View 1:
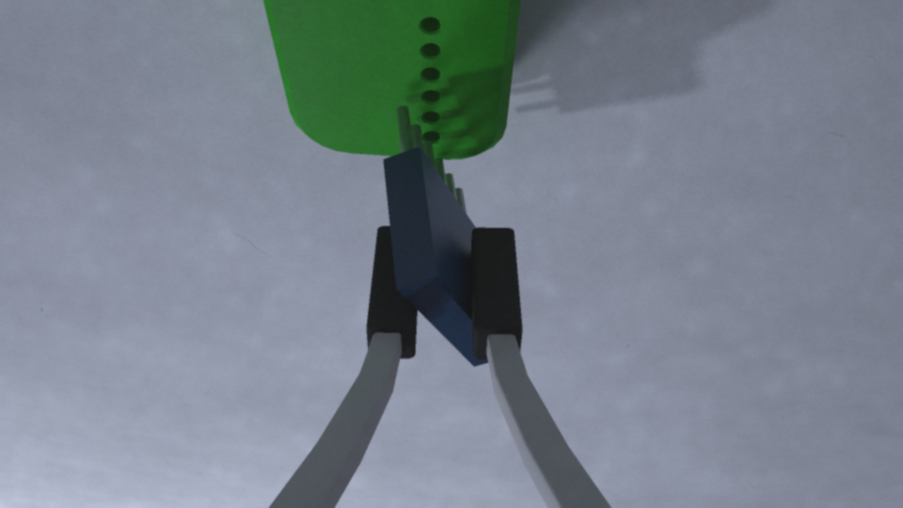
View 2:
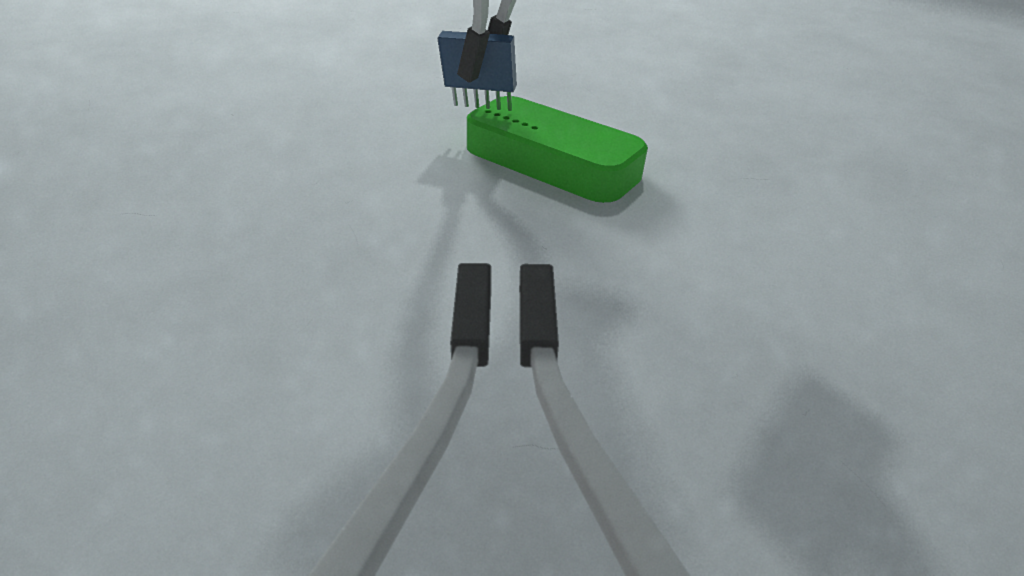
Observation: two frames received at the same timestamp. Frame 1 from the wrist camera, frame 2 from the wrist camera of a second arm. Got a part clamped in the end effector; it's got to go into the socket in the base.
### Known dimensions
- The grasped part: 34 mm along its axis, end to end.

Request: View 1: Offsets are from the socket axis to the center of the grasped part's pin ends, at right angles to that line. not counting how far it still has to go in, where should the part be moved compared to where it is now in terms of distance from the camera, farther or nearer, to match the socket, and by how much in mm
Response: nearer, 16 mm
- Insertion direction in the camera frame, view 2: [-0.04, 0.78, 0.63]
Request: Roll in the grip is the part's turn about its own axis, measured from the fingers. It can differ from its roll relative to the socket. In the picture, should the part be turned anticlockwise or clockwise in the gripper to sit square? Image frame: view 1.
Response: clockwise
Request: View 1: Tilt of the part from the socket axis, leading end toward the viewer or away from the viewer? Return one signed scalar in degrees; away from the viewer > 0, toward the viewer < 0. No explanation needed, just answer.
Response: +2
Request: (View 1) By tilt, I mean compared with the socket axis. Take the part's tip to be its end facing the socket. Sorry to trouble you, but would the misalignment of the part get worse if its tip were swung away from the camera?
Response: Yes
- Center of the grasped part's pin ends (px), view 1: (432, 153)
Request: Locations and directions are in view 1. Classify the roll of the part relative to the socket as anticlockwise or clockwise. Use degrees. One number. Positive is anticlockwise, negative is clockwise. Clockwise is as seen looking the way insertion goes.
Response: +22
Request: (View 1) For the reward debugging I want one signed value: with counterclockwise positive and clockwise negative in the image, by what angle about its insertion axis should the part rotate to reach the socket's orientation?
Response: -22°
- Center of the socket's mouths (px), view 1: (431, 86)
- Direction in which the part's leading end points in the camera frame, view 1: [-0.12, -0.85, 0.52]
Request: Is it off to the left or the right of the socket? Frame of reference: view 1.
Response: right
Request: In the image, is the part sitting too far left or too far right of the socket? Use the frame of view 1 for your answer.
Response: Right
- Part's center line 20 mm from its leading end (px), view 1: (446, 250)
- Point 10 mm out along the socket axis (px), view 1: (425, 136)
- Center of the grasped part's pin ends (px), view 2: (482, 107)
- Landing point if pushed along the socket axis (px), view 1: (432, 148)
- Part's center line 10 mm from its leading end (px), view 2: (480, 87)
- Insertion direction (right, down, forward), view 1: [0.07, -0.86, 0.51]
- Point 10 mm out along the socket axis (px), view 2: (512, 97)
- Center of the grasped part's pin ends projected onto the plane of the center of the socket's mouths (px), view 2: (482, 109)
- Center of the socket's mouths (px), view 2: (510, 119)
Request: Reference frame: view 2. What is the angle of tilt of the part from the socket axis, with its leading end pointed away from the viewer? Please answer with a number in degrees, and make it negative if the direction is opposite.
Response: +10
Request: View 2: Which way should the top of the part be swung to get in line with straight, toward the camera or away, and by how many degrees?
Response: Away from the camera, 10°
